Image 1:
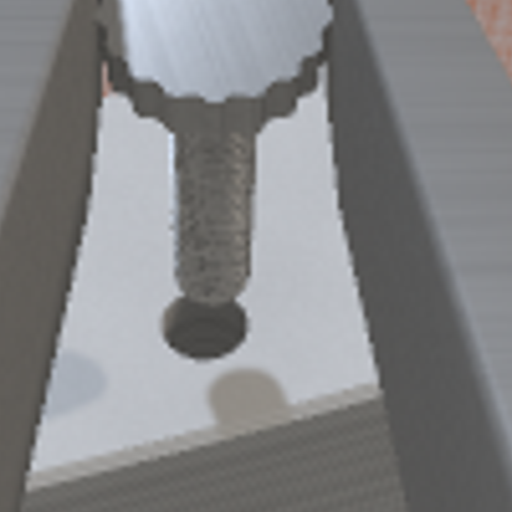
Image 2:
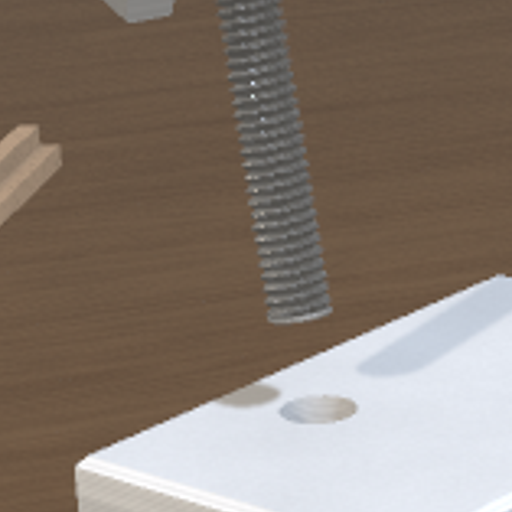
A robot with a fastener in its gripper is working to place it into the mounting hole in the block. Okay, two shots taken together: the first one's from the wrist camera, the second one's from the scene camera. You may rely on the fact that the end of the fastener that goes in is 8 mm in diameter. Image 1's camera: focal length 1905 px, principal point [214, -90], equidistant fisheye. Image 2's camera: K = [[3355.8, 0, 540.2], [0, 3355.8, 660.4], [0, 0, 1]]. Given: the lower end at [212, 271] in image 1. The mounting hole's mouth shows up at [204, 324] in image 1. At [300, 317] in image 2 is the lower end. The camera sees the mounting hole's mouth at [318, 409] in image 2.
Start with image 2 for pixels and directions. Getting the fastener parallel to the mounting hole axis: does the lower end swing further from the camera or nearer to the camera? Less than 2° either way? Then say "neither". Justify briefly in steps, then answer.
If it were straight, the fastener would be seen about 70° from end-on
It's seen about 80° from end-on
Its tail end leans 80 - 70 = 10° further from the camera, so its lower end points nearer to the camera
So: further
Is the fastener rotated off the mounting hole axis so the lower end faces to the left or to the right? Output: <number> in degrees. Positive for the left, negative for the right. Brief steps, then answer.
Lower end at [300, 317]
30 mm back along its center line: [258, 61]
If it were straight, that would be at [284, 67]
The difference has a component of 25.3 px to the left
At about 8.77 px/mm, that's 25.3 / 8.77 = 2.9 mm
Its tail end leans asin(2.9 / 30) = 6° that way, so its lower end points to the right
So: -6
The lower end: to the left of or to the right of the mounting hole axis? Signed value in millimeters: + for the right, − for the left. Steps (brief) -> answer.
Lower end at [300, 317], mounting hole at [318, 409]
Gap along the axis ≈ 11.4 mm
Pushed straight in, it lands at [306, 407]
Its miss has a component of 11.9 px to the left
Scale that way ≈ 8.43 px/mm
Offset = 11.9 / 8.43 = 1.4 mm
So: -1.4
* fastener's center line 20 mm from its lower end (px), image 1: [212, 178]
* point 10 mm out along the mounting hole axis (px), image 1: [204, 269]
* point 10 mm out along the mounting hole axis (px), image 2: [313, 330]
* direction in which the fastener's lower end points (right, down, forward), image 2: [0.14, 0.95, 0.28]
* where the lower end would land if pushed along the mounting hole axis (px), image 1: [212, 335]
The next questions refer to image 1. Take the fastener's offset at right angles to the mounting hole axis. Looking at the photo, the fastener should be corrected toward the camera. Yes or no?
No
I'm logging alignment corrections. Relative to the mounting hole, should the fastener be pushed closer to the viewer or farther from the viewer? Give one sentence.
It should be pushed farther from the viewer.
